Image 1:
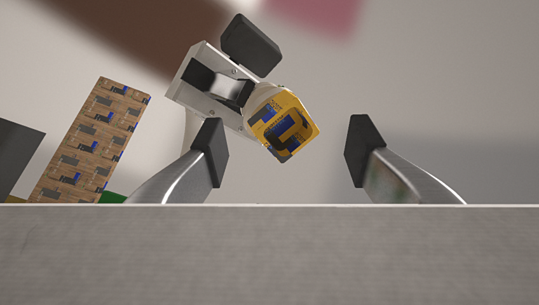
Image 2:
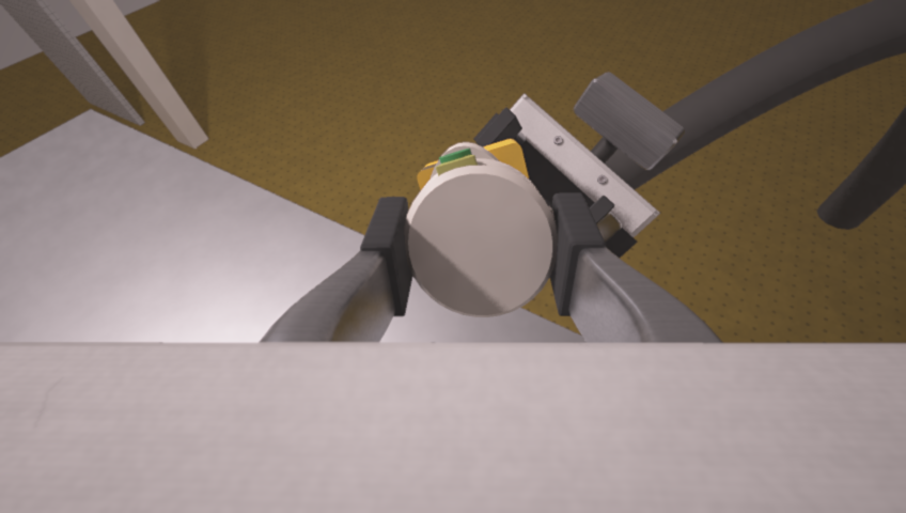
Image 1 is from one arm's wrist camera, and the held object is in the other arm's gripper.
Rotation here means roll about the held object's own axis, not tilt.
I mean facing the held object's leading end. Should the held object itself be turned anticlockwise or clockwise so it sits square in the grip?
anticlockwise
